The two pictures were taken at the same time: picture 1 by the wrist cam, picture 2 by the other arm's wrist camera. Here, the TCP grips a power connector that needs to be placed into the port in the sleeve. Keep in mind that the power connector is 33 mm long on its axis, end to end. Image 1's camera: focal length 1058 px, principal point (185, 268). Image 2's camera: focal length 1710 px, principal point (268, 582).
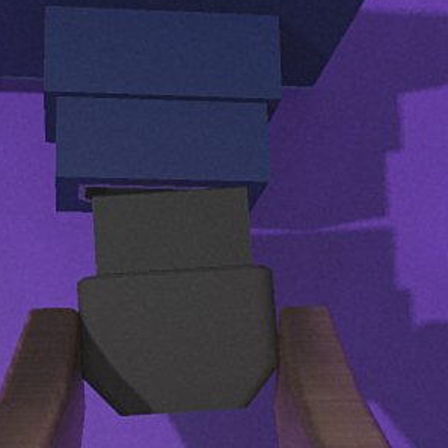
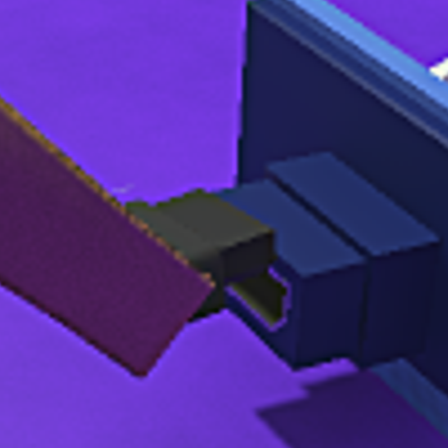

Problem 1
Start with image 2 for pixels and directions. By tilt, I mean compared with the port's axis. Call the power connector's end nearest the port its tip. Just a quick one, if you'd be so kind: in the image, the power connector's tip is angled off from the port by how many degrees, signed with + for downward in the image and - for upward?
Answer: -6°
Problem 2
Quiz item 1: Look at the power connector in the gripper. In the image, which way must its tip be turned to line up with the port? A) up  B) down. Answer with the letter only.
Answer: B
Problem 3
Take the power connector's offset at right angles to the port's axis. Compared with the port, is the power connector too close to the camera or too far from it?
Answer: Too close
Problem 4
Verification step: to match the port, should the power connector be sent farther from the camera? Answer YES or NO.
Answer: YES
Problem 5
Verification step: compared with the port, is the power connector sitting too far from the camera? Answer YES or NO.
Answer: NO
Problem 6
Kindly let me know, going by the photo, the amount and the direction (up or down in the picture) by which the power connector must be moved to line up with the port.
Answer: Down, 8.8 mm
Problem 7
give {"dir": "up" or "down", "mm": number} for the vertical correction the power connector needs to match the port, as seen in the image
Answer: {"dir": "down", "mm": 8.8}
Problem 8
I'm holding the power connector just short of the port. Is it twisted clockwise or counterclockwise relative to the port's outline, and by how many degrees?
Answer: Counterclockwise, 6 degrees.
